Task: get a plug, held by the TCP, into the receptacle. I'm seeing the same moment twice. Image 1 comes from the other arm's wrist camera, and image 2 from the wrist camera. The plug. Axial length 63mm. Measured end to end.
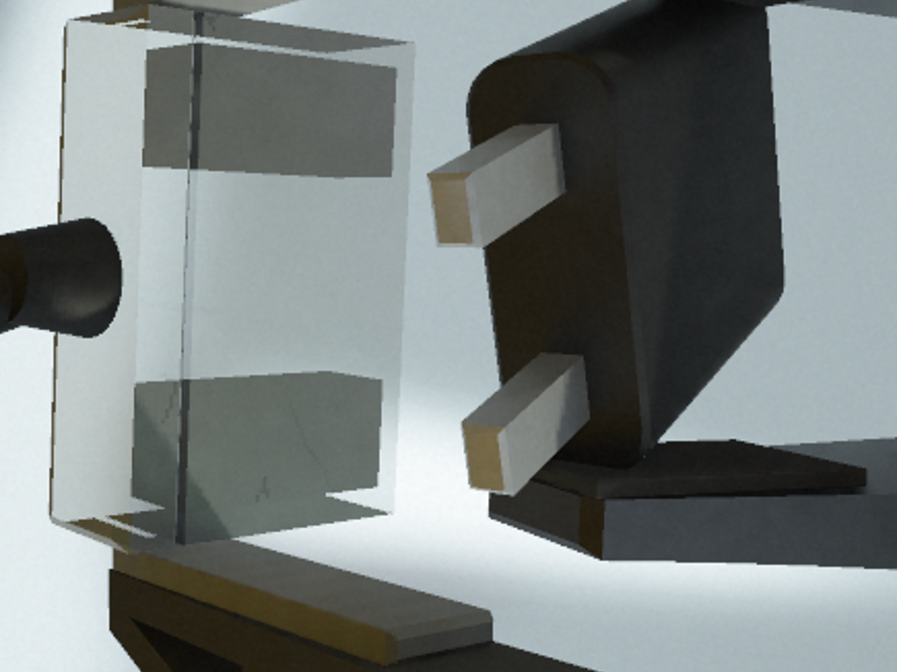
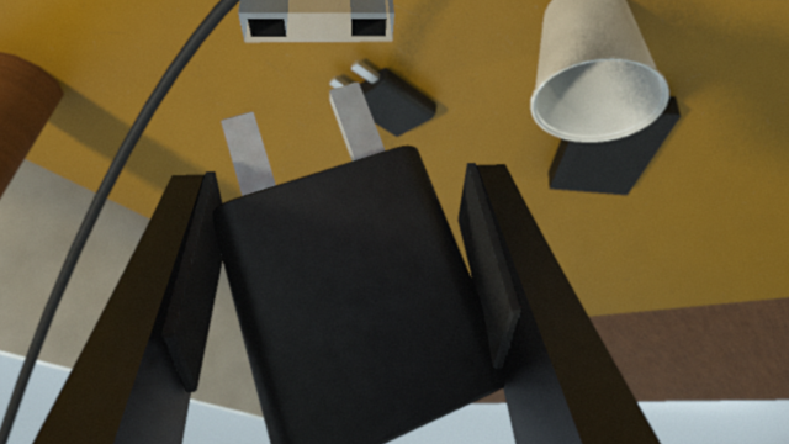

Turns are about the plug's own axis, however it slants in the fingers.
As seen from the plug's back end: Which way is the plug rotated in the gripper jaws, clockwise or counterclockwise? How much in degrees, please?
Clockwise, 2°

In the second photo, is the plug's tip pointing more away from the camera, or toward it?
Away

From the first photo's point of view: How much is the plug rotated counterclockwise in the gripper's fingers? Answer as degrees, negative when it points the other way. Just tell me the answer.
2

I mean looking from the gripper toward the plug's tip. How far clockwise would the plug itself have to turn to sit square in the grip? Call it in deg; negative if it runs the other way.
-2
